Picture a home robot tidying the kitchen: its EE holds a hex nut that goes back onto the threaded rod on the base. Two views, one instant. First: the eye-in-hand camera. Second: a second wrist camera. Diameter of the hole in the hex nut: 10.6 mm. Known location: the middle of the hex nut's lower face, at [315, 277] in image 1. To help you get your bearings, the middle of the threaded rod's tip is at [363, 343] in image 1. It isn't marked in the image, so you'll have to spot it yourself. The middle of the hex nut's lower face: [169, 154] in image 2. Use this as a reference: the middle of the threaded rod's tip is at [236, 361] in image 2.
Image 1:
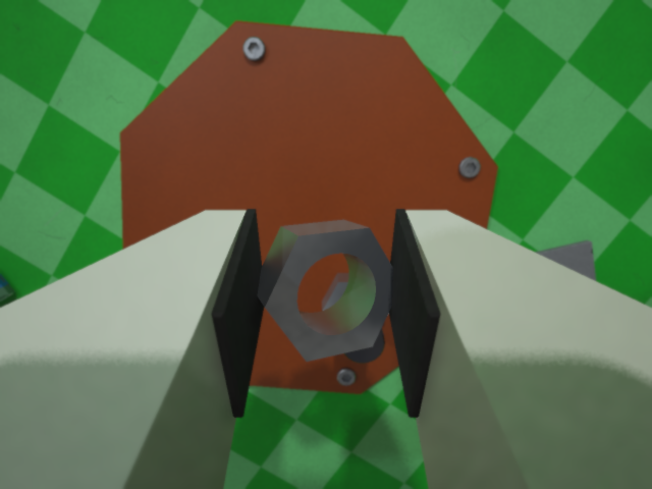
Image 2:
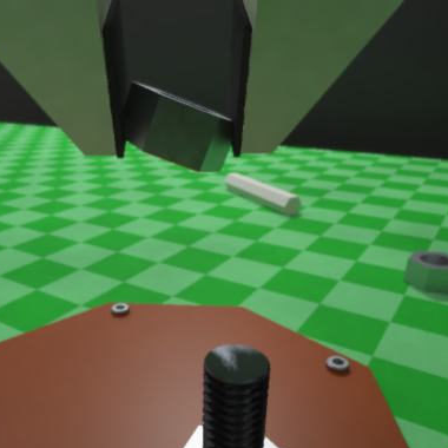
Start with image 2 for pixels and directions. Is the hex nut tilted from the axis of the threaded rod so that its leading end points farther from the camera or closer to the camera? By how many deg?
3° closer

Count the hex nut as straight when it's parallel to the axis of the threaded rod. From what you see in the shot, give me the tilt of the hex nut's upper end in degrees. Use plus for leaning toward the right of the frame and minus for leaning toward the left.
21°

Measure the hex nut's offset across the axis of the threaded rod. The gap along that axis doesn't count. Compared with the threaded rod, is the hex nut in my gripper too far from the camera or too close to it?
It's too far from the camera.

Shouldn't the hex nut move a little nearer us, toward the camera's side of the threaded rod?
Yes

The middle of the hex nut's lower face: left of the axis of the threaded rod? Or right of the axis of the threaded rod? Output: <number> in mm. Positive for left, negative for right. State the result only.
10.8
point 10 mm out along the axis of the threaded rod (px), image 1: [367, 367]
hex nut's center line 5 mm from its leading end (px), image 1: [327, 287]
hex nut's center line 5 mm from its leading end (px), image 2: [179, 124]
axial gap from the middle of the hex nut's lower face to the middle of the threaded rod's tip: 25.5 mm
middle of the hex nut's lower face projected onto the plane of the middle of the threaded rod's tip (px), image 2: [171, 291]
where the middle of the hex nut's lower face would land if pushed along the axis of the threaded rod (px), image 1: [318, 239]

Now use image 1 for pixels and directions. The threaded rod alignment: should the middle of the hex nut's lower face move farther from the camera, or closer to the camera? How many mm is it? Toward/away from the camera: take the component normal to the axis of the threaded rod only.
24.2 mm farther

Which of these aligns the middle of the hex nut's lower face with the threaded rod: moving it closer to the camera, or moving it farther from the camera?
farther
